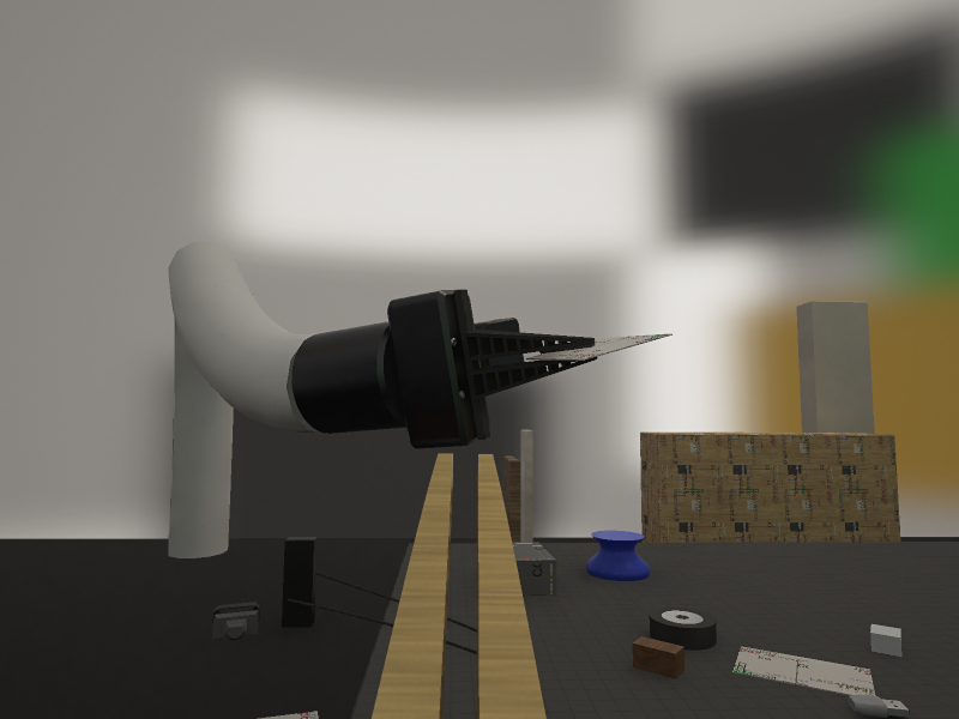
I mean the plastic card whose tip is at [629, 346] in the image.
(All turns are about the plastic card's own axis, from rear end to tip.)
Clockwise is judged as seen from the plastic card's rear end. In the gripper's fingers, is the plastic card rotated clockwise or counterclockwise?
Clockwise

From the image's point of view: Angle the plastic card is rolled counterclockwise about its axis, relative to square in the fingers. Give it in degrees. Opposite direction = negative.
5
